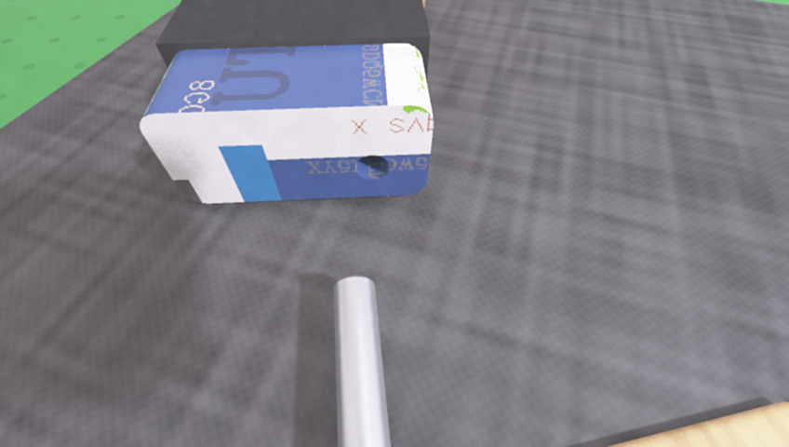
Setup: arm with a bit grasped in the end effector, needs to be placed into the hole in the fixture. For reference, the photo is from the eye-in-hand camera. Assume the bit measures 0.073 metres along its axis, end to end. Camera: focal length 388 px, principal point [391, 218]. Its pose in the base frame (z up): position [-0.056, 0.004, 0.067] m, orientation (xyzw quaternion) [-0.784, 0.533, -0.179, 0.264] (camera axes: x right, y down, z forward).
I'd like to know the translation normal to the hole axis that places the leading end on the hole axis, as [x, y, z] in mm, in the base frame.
[1.5, -3.3, 0.2]

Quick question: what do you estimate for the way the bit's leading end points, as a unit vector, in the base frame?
[0.88, 0.47, -0.02]

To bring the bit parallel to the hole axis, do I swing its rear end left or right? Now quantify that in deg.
3° left

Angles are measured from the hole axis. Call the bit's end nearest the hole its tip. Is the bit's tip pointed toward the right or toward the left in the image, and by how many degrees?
Toward the left, 3°

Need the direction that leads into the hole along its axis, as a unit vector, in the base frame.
[0.91, 0.42, 0.00]

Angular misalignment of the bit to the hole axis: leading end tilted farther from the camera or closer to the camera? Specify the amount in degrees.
1° farther

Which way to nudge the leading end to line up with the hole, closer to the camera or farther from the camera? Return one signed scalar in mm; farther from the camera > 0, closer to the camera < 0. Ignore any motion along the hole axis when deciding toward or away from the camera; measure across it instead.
0
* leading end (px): [354, 283]
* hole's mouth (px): [372, 167]
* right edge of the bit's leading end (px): [370, 282]
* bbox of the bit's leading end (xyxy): [337, 275, 370, 291]
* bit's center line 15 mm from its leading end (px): [360, 378]
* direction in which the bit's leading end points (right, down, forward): [-0.12, -0.78, 0.62]
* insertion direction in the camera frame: [-0.05, -0.80, 0.60]
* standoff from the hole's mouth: 26 mm
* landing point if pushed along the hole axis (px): [354, 169]
